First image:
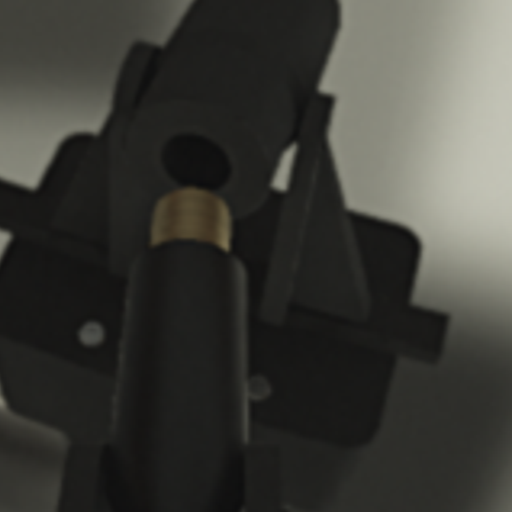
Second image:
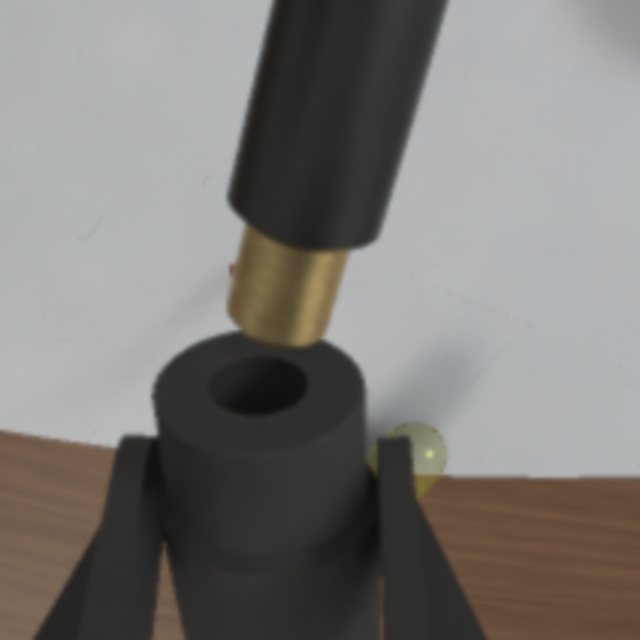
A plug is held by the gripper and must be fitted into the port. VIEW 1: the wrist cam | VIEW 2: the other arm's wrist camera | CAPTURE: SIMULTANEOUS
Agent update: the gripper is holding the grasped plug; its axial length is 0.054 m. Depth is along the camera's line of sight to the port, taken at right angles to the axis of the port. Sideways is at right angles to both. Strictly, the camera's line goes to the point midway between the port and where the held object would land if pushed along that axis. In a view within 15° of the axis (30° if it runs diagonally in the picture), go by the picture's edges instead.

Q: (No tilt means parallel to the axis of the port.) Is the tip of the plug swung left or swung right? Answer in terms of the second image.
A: It's swung left.
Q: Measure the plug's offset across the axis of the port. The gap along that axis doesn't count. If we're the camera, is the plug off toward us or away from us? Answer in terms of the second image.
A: toward us
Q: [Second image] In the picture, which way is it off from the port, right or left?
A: right
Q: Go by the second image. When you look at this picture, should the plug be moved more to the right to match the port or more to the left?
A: left
